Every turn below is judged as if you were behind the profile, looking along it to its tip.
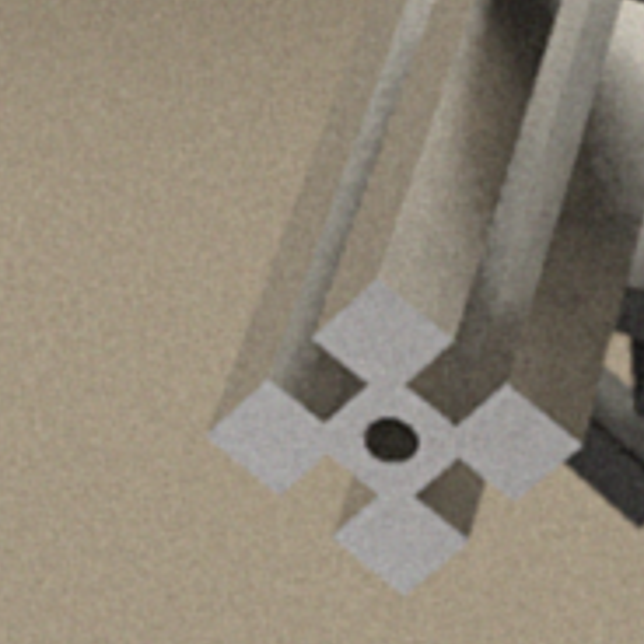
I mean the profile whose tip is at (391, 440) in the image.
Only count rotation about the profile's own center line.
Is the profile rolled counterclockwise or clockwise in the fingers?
Counterclockwise
